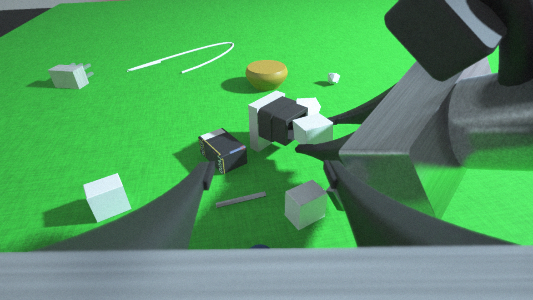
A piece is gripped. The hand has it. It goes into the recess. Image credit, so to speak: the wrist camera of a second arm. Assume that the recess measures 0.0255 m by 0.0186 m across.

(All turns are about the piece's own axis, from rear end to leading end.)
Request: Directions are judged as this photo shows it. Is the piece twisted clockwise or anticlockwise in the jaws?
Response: Clockwise
